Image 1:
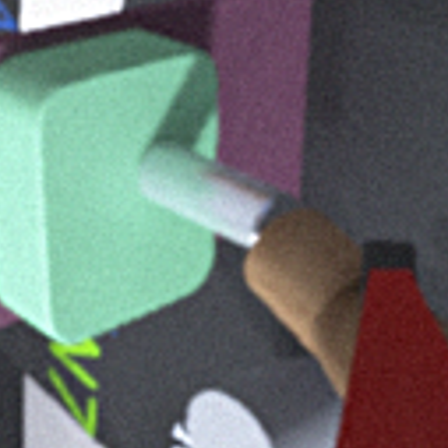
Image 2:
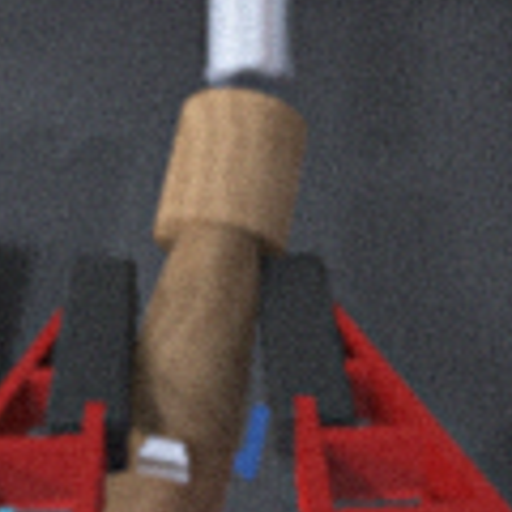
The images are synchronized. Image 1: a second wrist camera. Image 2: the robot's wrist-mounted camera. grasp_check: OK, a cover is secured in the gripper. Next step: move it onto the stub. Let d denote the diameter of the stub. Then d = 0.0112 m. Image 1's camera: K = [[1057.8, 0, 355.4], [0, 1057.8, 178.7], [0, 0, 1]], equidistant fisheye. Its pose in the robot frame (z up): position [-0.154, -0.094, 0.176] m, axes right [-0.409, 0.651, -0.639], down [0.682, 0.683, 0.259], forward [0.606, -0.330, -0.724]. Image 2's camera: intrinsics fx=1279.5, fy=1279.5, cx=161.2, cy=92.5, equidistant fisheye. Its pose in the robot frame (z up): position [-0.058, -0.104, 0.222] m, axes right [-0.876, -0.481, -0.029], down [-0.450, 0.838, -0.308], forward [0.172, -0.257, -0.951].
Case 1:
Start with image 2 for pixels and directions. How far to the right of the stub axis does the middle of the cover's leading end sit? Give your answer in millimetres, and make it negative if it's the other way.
-0.4
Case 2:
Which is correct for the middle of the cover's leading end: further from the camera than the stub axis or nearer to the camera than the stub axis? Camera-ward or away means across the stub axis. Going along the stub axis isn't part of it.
nearer
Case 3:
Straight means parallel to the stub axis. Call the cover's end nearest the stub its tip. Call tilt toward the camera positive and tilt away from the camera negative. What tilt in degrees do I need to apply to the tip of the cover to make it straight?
+12°
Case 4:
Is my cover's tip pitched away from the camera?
Yes.
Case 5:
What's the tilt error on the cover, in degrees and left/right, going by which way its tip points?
9° right
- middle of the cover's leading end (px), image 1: [288, 250]
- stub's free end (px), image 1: [279, 224]
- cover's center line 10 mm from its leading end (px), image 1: [324, 286]
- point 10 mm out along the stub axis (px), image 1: [325, 245]
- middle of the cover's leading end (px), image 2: [245, 121]
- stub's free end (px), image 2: [249, 84]
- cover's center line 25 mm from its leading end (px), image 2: [206, 300]
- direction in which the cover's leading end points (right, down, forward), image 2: [0.21, -0.85, 0.49]
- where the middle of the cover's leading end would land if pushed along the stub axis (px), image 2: [246, 72]
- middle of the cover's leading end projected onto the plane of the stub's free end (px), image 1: [258, 236]
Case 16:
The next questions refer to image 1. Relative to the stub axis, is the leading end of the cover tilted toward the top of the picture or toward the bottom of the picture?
up
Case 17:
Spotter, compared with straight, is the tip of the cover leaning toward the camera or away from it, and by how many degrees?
Away from the camera, 5°
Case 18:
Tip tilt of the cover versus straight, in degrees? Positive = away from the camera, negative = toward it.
+5°
